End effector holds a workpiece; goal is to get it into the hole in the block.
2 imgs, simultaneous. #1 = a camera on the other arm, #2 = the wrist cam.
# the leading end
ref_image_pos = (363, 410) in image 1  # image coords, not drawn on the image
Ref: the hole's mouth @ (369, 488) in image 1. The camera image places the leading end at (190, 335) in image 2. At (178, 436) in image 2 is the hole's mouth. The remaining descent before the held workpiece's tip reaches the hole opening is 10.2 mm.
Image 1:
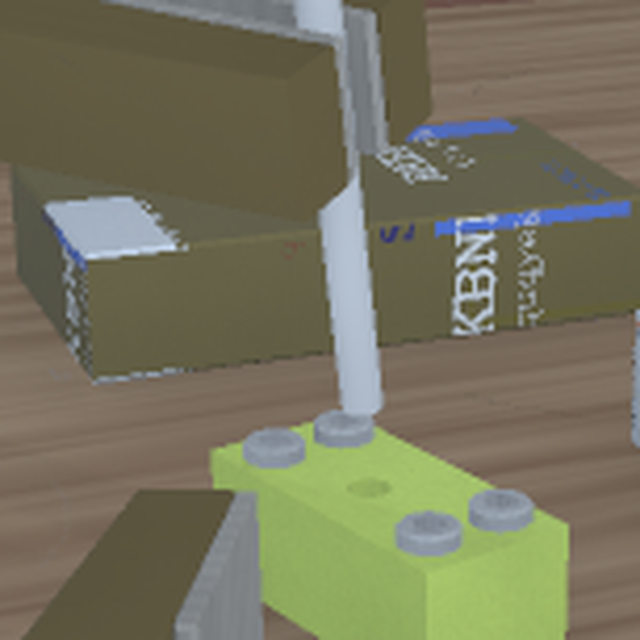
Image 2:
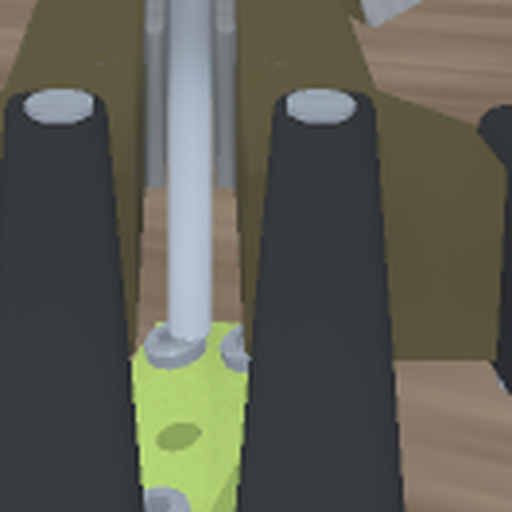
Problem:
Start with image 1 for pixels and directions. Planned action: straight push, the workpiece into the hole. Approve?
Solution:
Not yet. Tilt the workpiece's tail end 5 degrees to the right and 12 degrees away from the viewer, pivoting on its leading end. Move the workpiece 0.6 mm to the right and 3.8 mm away from the viewer. Then push it straight in.
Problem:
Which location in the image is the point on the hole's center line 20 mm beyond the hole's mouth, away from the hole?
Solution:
(367, 306)
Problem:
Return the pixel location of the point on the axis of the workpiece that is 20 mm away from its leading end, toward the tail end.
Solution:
(343, 237)
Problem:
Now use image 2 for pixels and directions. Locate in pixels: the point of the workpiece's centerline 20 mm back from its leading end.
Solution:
(190, 150)
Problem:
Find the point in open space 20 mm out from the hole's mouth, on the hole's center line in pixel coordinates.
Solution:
(132, 265)
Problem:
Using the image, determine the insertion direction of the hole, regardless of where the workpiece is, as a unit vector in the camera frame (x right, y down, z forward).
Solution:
[0.22, 0.92, 0.32]
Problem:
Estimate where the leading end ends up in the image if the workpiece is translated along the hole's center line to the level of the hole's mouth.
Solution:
(212, 420)
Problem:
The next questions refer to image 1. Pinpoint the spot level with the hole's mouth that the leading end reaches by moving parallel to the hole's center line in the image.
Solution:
(364, 502)
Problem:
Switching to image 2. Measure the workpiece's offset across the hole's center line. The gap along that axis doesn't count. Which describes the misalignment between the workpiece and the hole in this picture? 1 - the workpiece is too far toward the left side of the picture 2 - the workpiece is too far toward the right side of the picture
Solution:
2
